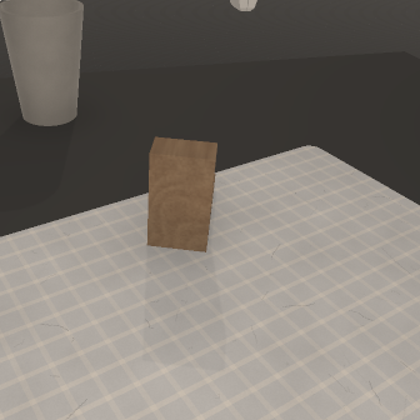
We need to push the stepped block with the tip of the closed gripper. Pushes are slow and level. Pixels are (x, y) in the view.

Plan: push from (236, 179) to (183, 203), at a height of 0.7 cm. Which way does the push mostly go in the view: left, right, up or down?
left

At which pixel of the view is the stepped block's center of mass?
(182, 196)

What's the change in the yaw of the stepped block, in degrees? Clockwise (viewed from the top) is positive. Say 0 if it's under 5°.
-33
